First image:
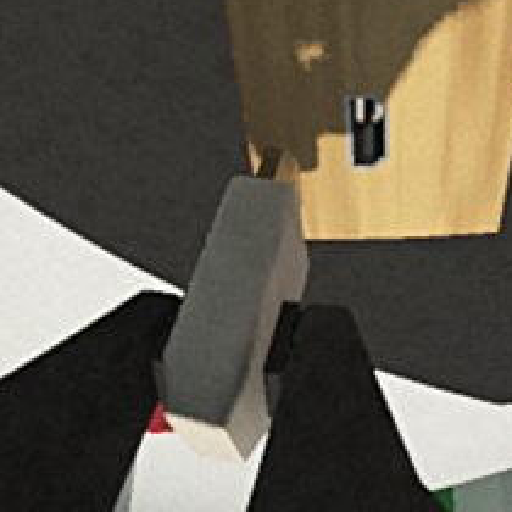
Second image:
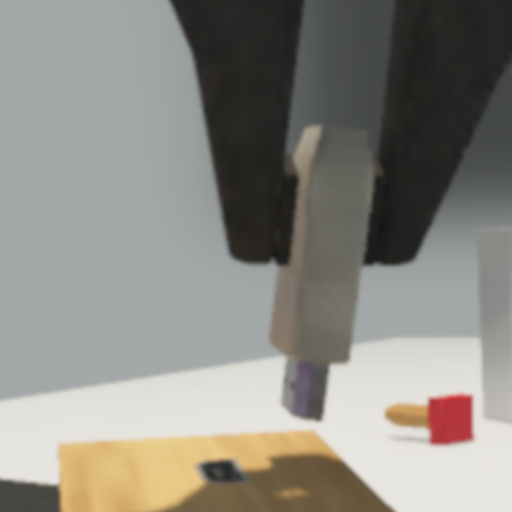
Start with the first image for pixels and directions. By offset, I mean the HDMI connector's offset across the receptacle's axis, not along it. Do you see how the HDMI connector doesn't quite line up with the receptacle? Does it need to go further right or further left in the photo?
It needs to go further right.
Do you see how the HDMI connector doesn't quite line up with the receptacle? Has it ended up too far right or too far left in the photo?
It's ended up too far left.
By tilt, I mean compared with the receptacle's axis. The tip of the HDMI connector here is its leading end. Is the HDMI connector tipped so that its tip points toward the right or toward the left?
Its tip points toward the right.
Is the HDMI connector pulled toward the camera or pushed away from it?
pushed
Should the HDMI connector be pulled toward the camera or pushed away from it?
pulled
